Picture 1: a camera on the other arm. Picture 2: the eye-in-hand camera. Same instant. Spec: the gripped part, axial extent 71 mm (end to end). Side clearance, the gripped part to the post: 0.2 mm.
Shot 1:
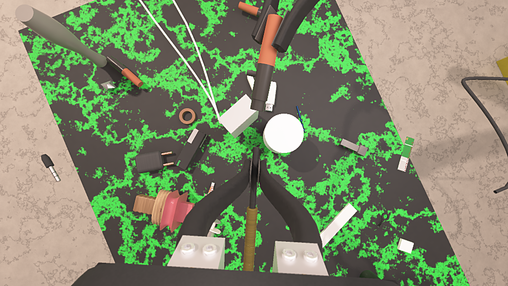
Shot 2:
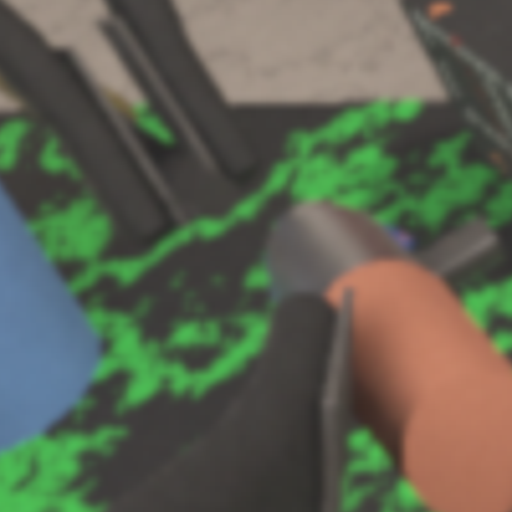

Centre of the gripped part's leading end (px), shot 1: (256, 110)
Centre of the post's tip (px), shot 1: (256, 147)
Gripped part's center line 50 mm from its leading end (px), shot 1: (269, 46)
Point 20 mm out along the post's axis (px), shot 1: (258, 123)
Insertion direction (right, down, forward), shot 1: [-0.07, 0.99, 0.11]
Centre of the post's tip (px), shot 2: (217, 198)
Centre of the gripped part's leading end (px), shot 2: (319, 254)
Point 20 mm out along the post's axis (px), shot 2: (270, 233)
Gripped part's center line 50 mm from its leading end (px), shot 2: (419, 375)
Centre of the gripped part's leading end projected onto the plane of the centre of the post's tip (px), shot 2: (233, 198)
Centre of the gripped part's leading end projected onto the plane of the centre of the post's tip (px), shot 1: (254, 146)

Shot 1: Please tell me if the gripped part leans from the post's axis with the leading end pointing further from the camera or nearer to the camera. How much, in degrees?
Further, 6°

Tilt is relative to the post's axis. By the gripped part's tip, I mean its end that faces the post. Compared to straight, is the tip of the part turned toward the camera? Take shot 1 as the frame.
No

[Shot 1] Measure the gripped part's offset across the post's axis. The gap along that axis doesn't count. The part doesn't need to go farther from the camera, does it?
No, it doesn't.

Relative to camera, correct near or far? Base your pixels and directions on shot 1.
Near

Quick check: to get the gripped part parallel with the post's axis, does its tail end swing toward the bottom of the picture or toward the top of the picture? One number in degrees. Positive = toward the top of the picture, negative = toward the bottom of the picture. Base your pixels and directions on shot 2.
-1
